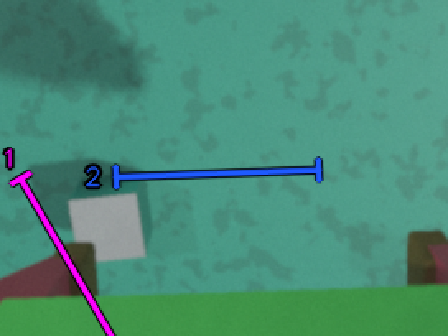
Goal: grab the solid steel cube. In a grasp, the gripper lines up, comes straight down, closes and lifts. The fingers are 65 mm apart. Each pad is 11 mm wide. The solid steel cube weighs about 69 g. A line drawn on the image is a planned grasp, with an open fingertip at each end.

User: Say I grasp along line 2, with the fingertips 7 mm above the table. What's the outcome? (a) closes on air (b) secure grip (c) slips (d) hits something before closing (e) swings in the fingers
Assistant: d
